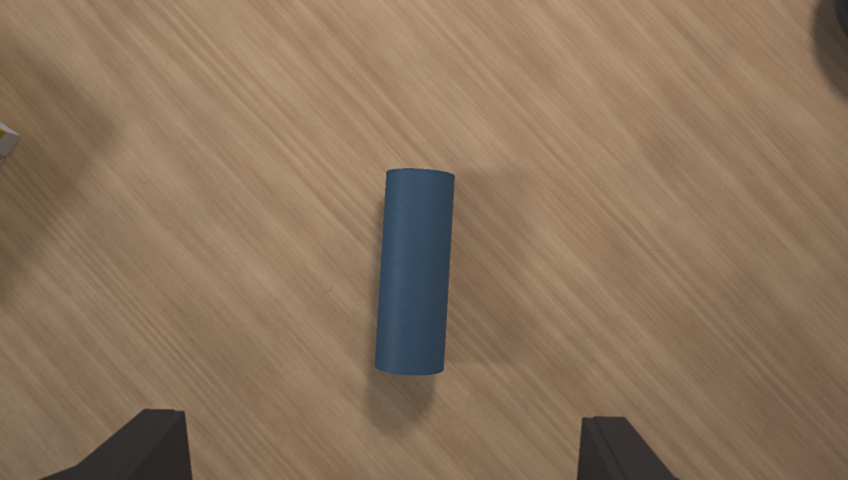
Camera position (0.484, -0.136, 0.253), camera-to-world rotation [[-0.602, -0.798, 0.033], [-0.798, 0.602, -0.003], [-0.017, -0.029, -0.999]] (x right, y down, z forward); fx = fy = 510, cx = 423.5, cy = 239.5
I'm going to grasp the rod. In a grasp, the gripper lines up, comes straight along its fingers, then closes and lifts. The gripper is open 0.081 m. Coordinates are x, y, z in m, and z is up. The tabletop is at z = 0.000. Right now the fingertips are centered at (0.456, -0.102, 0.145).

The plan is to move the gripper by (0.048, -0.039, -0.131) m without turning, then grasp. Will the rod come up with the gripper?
Yes.

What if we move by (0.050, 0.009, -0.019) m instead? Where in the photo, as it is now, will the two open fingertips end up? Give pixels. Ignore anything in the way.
(80, 284) and (402, 288)

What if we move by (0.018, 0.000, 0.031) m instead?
(25, 436) and (560, 446)
